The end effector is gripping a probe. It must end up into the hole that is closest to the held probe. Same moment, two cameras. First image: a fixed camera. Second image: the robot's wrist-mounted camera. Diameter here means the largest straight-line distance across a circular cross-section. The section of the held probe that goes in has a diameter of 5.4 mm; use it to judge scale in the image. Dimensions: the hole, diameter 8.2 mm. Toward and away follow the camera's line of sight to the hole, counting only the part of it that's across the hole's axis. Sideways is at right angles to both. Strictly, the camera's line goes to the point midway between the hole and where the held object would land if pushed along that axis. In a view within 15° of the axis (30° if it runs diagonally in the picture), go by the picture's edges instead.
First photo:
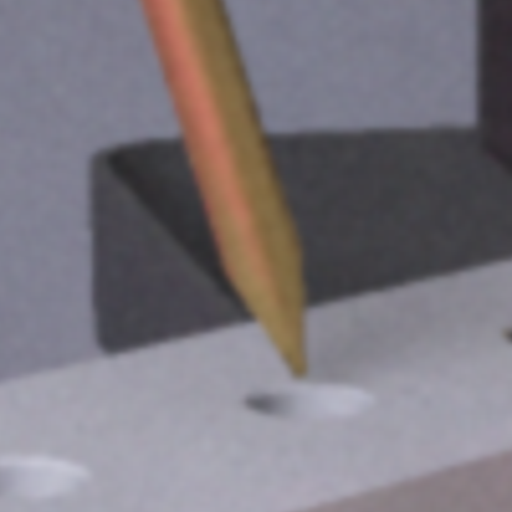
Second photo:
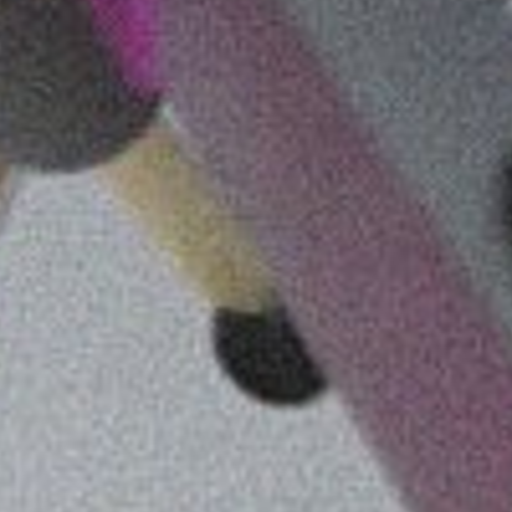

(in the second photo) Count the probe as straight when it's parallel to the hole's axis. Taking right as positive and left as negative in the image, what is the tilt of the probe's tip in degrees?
19°
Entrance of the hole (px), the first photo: (310, 401)
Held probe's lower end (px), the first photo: (300, 376)
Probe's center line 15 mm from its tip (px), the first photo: (232, 160)
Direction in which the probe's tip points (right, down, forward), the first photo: [0.28, 0.92, 0.28]
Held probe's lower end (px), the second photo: (258, 306)
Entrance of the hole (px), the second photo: (276, 335)
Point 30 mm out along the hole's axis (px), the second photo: (319, 191)
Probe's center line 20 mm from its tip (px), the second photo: (169, 193)
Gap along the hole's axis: 1.2 mm
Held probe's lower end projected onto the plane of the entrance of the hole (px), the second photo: (257, 311)
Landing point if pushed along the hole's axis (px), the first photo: (301, 394)
